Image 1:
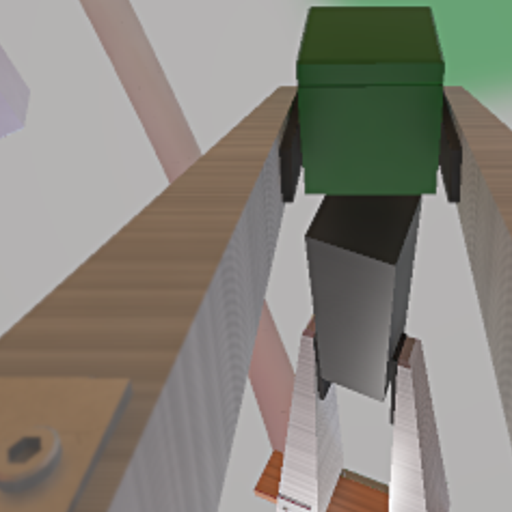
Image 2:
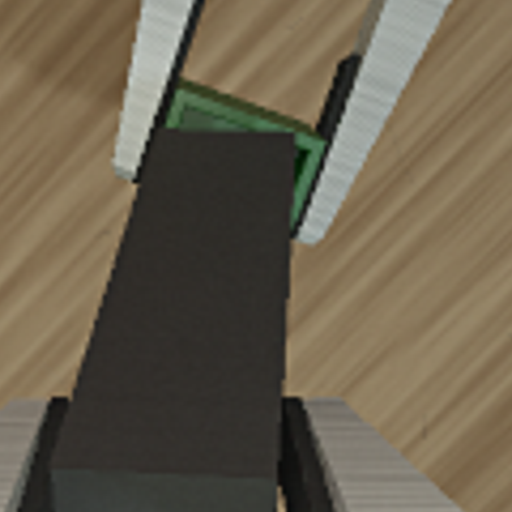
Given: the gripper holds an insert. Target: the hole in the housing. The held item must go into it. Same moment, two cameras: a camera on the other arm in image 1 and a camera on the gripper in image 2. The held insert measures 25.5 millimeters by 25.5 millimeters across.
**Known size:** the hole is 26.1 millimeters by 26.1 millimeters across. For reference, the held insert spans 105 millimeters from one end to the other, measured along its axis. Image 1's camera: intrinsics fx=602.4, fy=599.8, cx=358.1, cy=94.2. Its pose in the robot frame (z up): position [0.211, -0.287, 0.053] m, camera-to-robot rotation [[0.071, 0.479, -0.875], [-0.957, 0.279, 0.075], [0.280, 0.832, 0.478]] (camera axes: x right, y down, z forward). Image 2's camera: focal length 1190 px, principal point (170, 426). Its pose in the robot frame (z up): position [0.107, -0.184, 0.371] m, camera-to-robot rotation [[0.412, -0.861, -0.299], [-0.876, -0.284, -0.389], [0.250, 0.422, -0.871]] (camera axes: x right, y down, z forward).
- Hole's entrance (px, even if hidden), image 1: (370, 156)
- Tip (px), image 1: (365, 212)
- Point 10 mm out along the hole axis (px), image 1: (370, 186)
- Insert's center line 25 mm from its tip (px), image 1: (365, 258)
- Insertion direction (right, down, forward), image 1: [-0.01, -0.87, -0.50]
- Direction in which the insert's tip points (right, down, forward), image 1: [0.00, -0.70, -0.71]
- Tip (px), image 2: (225, 195)
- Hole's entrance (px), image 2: (225, 191)
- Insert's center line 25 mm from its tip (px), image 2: (215, 254)
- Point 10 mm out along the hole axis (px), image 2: (227, 199)
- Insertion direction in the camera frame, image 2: [0.00, -0.35, 0.94]
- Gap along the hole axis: 17.7 mm
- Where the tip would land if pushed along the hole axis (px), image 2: (222, 180)
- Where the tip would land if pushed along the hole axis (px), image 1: (365, 160)
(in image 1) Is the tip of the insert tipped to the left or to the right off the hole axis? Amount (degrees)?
0.9° right
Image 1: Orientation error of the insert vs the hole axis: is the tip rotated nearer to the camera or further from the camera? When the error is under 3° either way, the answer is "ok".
Nearer
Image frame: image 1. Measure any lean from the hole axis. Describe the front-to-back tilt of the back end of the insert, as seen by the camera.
Leaning away from the camera
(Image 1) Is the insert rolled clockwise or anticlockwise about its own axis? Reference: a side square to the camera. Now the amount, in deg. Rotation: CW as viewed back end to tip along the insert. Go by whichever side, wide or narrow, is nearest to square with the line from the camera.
19.2° anticlockwise
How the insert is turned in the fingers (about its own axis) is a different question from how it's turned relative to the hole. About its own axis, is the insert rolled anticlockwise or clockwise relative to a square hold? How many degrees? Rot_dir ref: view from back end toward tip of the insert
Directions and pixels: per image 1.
0.8° anticlockwise
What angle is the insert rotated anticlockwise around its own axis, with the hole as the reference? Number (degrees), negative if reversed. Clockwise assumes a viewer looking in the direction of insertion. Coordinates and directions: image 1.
19.7
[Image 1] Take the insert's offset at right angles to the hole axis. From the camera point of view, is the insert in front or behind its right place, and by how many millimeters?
In front, 1.7 mm
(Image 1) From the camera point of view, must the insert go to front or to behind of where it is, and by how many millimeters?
To behind, 1.7 mm
